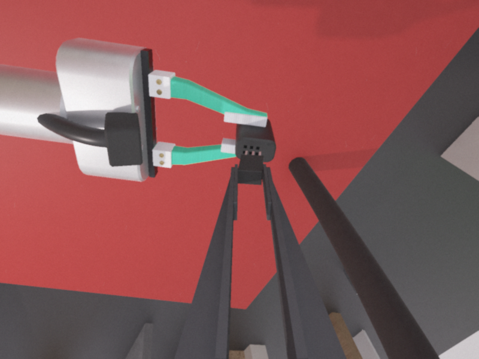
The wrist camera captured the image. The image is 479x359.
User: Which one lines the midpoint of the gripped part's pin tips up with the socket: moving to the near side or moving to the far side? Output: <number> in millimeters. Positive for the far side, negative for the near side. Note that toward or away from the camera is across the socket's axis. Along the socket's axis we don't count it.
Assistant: 2.7
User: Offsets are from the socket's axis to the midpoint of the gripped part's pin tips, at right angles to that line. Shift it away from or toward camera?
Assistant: Away
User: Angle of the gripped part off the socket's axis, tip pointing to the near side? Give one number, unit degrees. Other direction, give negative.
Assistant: 1
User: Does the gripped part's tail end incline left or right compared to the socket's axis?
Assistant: left
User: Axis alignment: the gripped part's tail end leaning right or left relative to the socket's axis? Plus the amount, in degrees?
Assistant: left, 7°
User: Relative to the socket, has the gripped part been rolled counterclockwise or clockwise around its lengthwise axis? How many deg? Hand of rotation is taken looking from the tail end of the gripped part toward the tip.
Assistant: counterclockwise, 7°
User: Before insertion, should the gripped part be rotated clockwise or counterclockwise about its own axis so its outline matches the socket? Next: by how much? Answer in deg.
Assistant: clockwise, 7°
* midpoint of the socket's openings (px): (251, 150)
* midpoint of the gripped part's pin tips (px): (253, 155)
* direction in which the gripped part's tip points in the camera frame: [0.11, -0.58, 0.81]
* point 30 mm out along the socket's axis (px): (252, 170)
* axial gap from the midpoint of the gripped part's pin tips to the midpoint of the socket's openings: 12.8 mm
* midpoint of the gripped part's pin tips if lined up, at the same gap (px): (251, 158)
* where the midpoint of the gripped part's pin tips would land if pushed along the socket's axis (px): (252, 147)
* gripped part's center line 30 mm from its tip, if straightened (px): (254, 176)
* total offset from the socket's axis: 3.0 mm
